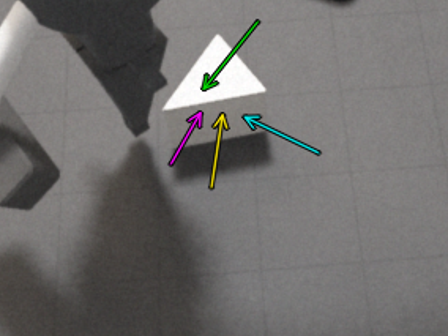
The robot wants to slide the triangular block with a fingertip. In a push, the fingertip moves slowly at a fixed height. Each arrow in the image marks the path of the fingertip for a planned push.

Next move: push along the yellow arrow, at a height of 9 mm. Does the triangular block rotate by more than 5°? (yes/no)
no
